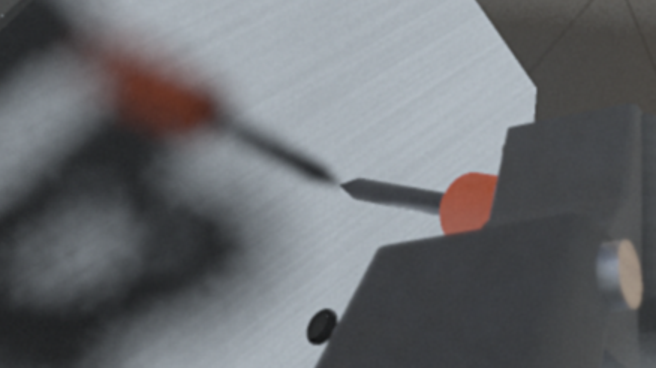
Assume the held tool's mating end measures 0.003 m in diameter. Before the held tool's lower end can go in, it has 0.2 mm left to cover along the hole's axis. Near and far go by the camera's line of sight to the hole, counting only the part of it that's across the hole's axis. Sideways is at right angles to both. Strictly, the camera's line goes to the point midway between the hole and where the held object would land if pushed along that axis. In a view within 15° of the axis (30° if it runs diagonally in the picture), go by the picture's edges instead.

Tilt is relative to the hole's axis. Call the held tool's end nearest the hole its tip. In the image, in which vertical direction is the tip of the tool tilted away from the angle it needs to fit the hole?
Down

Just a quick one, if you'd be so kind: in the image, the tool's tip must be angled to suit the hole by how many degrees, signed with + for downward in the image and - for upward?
-5°

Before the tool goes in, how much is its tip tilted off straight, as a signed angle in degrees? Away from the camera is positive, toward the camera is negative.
+10°
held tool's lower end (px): x=341, y=185
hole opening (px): x=322, y=326
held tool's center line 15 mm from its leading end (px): x=404, y=197
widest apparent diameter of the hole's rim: 41 px
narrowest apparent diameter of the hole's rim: 27 px
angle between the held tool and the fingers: 66°
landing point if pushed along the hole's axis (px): x=340, y=185
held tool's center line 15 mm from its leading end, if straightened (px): x=414, y=213
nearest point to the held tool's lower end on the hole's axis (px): x=323, y=327
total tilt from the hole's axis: 11°
